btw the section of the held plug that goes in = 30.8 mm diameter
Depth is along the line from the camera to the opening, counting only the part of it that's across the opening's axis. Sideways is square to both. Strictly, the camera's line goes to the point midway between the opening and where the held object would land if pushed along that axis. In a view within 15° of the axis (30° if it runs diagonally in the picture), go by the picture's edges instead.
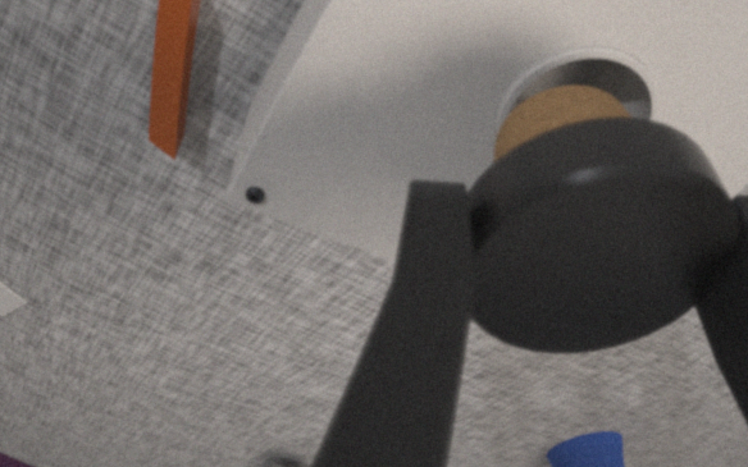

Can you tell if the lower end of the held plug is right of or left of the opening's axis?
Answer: Left

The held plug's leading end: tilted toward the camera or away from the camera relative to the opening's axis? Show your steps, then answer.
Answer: Leading end at (564, 145)
30 mm back along its center line: (602, 270)
If it were straight, that would be at (610, 271)
The difference has a component of 4.1 px toward the camera
At about 3.74 px/mm, that's 4.1 / 3.74 = 1.1 mm
Its tail end leans asin(1.1 / 30) = 2° that way, so its leading end points away from the camera
Final answer: Away

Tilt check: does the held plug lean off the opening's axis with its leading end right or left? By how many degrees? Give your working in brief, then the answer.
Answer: Leading end at (564, 145)
30 mm back along its center line: (602, 270)
If it were straight, that would be at (610, 271)
The difference has a component of 7.4 px left
At about 6.72 px/mm, that's 7.4 / 6.72 = 1.1 mm
Its tail end leans asin(1.1 / 30) = 2° that way, so its leading end points right
Final answer: 2° right

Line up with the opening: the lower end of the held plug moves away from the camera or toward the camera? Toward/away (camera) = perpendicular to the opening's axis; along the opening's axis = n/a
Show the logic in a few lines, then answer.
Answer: Leading end at (564, 145), opening at (580, 124)
Gap along the axis ≈ 9.8 mm
Pushed straight in, it lands at (552, 113)
Its miss has a component of 21.0 px toward the camera
Scale that way ≈ 3.8 px/mm
Offset = 21.0 / 3.8 = 5.5 mm
Final answer: Away

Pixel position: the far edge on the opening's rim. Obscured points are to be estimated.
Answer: (599, 173)

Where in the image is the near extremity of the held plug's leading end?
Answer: (541, 92)

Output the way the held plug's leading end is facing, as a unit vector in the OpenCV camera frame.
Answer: [-0.02, -0.57, 0.82]

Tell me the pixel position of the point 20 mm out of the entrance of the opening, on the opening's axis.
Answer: (609, 192)

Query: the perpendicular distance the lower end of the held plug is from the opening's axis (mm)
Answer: 7.1
